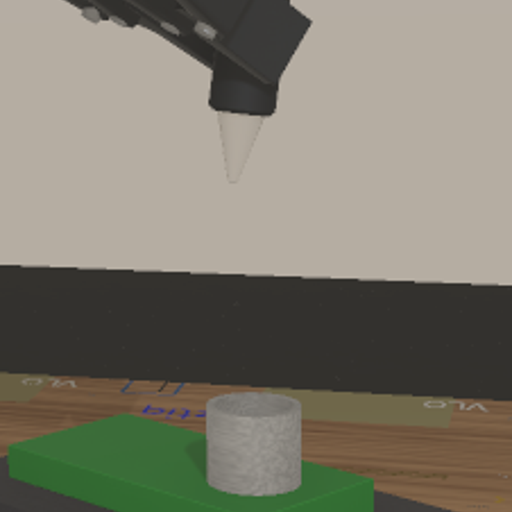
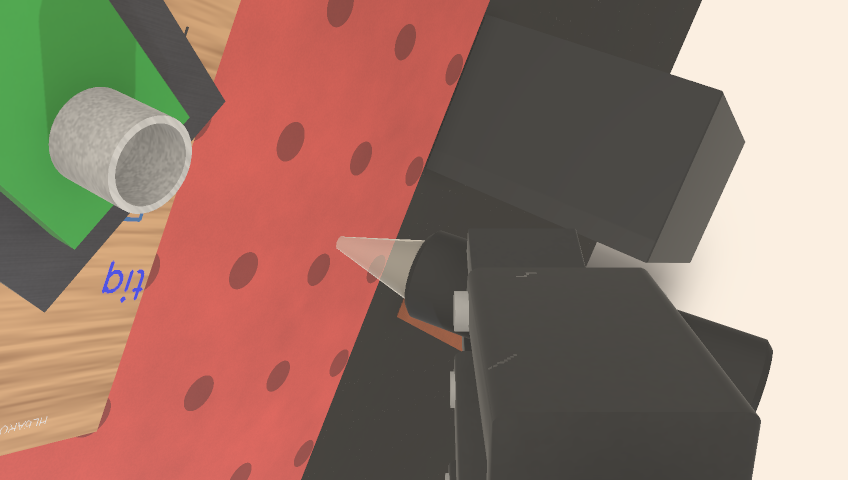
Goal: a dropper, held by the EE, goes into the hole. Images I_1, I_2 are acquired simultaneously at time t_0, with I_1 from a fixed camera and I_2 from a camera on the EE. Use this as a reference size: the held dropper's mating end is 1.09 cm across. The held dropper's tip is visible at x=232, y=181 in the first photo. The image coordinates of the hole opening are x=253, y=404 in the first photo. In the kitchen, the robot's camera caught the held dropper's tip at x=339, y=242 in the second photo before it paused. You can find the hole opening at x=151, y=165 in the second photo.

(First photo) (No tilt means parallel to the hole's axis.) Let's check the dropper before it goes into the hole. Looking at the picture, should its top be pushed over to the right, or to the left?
Left
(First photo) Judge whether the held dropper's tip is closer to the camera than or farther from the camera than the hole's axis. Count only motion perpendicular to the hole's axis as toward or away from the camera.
Farther
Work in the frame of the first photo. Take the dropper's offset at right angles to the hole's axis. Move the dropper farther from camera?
No
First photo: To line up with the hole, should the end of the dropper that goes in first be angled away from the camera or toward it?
away
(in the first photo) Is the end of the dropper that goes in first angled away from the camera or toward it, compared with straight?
toward
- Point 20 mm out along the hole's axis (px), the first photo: x=253, y=318
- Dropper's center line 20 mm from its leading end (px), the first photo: x=243, y=94
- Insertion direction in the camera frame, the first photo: [0.03, 0.99, 0.15]
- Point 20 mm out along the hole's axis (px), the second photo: x=222, y=202
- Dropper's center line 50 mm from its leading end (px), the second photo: x=625, y=344
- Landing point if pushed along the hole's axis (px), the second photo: x=138, y=141
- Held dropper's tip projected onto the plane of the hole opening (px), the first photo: x=233, y=398
